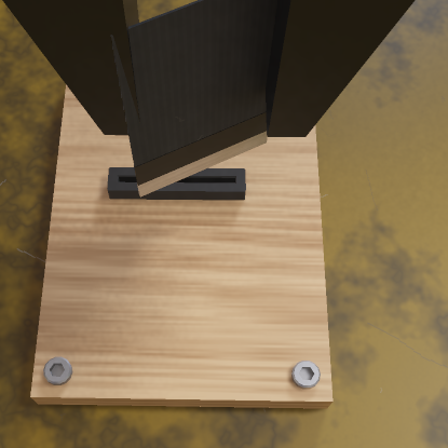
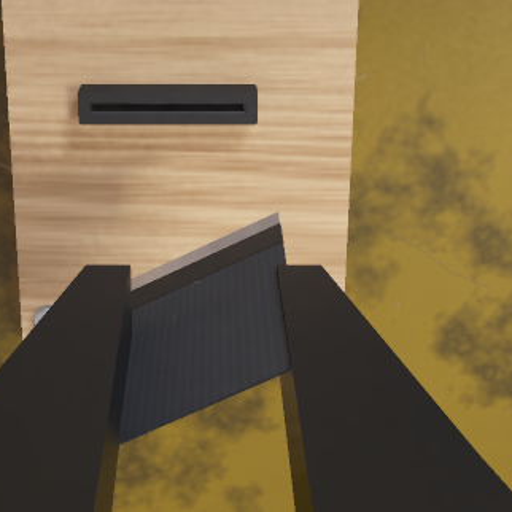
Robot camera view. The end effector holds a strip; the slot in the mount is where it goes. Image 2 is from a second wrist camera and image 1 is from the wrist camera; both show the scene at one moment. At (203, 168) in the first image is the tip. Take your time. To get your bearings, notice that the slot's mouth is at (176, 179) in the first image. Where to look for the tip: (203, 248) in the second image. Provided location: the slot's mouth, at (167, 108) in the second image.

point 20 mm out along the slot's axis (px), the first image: (173, 129)
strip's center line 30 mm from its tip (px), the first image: (202, 57)
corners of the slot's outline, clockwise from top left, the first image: (118, 176), (235, 177), (235, 182), (118, 181)
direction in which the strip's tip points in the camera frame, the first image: [0.02, 0.40, 0.92]
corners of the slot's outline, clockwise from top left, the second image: (91, 104), (244, 104), (244, 112), (91, 111)
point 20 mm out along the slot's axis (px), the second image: (162, 150)
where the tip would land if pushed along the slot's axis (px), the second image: (203, 178)
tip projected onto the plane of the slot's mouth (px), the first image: (203, 231)

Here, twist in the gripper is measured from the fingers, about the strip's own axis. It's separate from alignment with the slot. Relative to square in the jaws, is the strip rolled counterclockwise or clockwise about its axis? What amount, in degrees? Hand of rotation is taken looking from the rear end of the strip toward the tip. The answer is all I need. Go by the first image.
counterclockwise, 27°

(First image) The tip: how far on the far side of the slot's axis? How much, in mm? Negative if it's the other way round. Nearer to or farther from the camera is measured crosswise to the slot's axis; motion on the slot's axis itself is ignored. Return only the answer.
-14.1

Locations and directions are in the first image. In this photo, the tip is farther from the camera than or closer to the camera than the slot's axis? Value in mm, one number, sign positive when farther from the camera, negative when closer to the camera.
-14.1

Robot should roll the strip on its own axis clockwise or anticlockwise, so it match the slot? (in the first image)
clockwise

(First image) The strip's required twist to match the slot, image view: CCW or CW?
CW

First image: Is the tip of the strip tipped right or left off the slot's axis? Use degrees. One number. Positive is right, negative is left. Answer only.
0

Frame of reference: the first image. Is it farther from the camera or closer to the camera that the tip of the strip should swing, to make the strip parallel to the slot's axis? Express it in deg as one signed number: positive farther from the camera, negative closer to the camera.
1

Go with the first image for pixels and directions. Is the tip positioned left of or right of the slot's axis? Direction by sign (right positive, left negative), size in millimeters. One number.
5.8

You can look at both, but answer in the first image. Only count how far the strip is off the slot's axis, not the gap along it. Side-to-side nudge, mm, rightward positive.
-5.8 mm
